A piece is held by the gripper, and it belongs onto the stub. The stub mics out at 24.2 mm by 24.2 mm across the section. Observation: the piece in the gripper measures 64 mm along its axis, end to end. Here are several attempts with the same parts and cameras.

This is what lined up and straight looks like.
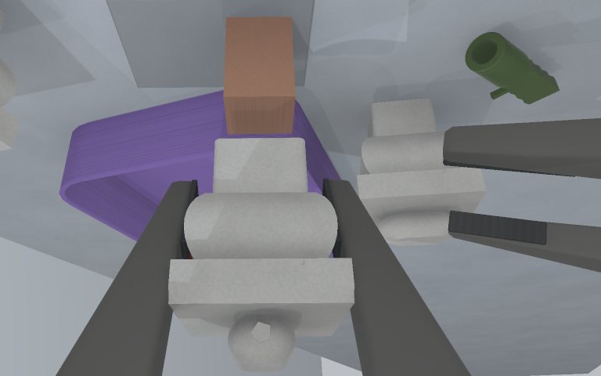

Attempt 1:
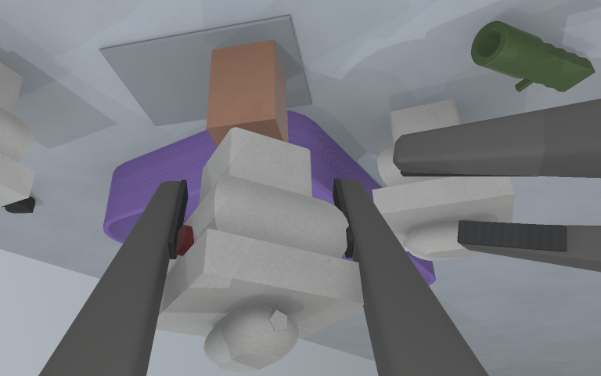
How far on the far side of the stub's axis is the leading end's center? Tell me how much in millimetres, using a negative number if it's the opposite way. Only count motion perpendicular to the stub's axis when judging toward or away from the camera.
-4.0
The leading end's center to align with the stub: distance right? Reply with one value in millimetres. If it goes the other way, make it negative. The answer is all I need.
-2.1
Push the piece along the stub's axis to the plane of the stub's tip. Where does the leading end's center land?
(255, 136)
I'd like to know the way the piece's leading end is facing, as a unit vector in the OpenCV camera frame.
[0.03, -0.80, 0.59]

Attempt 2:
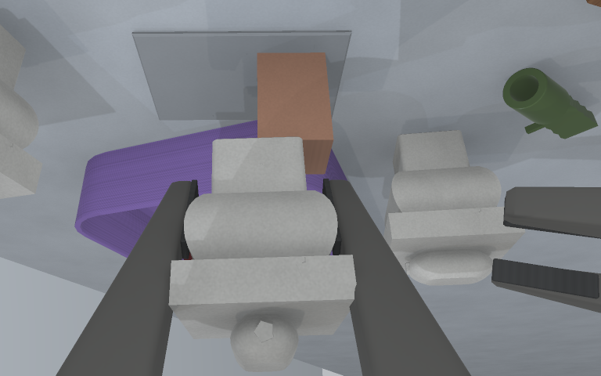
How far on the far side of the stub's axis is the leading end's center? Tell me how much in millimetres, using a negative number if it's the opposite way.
-1.0
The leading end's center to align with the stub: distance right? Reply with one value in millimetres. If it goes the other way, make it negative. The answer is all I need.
12.1
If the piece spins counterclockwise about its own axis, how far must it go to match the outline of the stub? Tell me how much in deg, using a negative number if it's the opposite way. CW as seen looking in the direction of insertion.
0
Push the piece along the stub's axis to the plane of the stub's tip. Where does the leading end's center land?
(257, 157)
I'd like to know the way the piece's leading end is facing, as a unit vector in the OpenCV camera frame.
[-0.03, -0.86, 0.51]

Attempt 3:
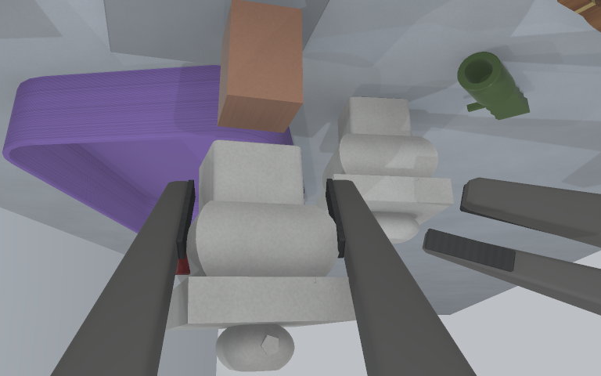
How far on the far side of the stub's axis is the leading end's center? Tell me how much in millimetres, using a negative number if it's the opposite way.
6.8
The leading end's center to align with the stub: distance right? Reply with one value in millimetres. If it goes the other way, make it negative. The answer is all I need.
3.1
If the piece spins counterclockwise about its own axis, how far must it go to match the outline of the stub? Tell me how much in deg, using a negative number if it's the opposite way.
5
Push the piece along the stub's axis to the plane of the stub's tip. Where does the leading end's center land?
(248, 123)
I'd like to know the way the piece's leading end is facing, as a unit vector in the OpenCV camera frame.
[-0.03, -0.93, 0.38]

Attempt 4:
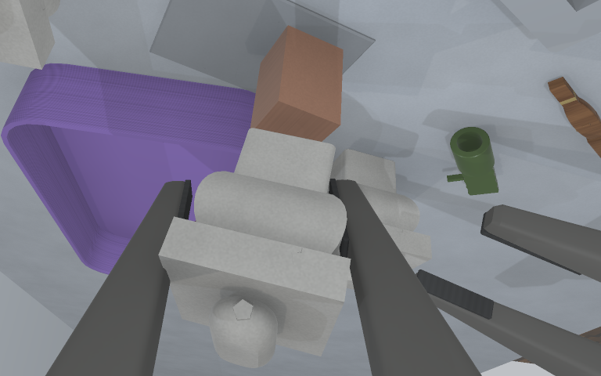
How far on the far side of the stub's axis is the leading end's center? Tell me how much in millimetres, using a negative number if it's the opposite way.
-1.9
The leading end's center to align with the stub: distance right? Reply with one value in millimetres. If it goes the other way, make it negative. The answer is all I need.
0.3
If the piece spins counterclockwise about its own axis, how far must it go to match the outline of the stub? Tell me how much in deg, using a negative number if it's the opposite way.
-25
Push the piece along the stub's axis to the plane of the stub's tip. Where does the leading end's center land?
(292, 127)
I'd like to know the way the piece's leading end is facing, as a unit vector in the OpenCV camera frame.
[0.25, -0.77, 0.58]
